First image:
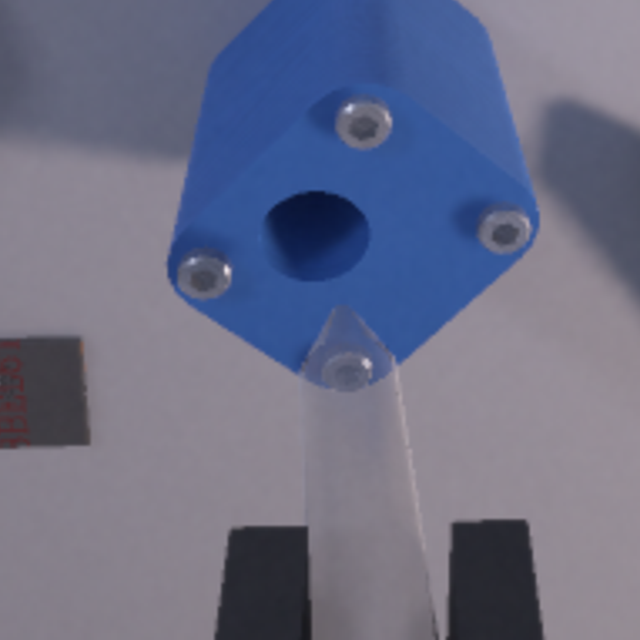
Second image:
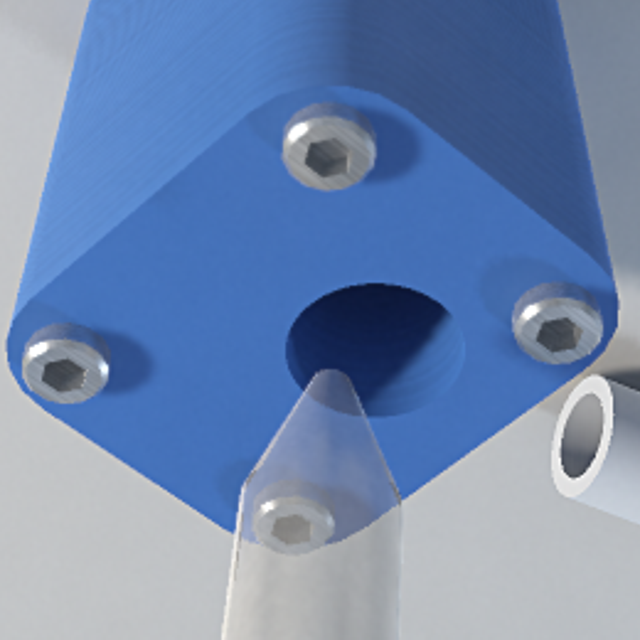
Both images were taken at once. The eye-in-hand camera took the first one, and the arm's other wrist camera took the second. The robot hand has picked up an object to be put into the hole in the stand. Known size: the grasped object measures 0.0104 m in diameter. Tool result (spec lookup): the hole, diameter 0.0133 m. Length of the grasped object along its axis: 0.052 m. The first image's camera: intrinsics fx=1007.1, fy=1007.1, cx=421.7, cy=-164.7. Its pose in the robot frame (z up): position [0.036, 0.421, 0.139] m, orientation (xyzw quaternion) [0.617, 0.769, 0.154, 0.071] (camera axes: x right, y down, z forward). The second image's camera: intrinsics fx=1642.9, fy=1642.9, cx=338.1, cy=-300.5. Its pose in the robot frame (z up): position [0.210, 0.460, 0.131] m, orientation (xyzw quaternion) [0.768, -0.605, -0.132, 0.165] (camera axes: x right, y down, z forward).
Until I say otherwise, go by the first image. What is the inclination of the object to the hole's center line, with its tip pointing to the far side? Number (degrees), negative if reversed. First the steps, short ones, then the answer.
If it were straight, the object would be seen about 44° from end-on
It's seen about 40° from end-on
Its tail end leans 44 - 40 = 4° to the near side, so its tip points to the far side
Answer: 4
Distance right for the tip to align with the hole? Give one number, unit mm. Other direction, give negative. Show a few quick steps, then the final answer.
Tip at (342, 314), hole at (314, 237)
Gap along the axis ≈ 7.3 mm
Pushed straight in, it lands at (342, 267)
Its miss has a component of 27.9 px right
Scale that way ≈ 8.32 px/mm
Offset = 27.9 / 8.32 = 3.4 mm
Answer: -3.4
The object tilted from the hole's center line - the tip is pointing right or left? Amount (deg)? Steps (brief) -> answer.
Tip at (342, 314)
30 mm back along its center line: (365, 561)
If it were straight, that would be at (344, 581)
The difference has a component of 20.7 px right
At about 11.61 px/mm, that's 20.7 / 11.61 = 1.8 mm
Its tail end leans asin(1.8 / 30) = 3° that way, so its tip points left
Answer: left, 3°
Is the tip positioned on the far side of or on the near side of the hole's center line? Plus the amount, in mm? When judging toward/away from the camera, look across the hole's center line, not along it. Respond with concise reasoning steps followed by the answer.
The first image: tip at (342, 314), hole at (314, 237)
The second image: tip at (331, 382), hole at (375, 351)
Let g be the gap along the axis, d the offset away from the first image's camera, and s the offset to the right in the first image
s ≈ 3.3 mm
In the first image it looks 8.2 mm out along the axis: 0.65 g + 0.76 d - 0.01 s = 8.2
In the second image it looks 1.9 mm out along the axis: 0.72 g - 0.69 d - 0.05 s = 1.9
Solving: g = 7.3 mm, d = 4.6 mm
Answer: far side, 4.6 mm
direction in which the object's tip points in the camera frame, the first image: [-0.14, -0.25, 0.96]
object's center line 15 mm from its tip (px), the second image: (314, 590)
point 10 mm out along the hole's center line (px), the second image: (377, 465)
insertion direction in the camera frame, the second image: [0.00, -0.41, 0.91]
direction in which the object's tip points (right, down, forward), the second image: [0.07, -0.48, 0.88]
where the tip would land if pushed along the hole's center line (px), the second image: (332, 302)
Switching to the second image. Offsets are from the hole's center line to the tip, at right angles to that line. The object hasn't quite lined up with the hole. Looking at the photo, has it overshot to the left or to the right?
It has overshot to the left.
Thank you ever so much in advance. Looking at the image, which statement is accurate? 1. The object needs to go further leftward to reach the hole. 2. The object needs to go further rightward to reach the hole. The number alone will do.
2
